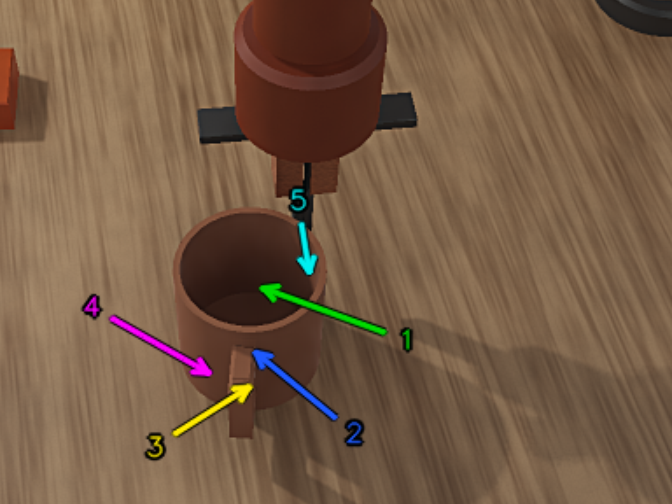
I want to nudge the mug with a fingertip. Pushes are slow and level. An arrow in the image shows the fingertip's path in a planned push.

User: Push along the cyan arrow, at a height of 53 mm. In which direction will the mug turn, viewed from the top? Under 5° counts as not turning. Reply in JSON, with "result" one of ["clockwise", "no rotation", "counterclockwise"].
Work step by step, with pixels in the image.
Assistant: The push goes from (301, 224) to (309, 272).
In the image, it goes mostly down.
The center of mass is at (249, 326). Projected to the push's height, it's at (249, 305).
The push's line passes right of the center of mass.
Pushing down, right of the center of mass, turns it clockwise.
Answer: {"result": "clockwise"}
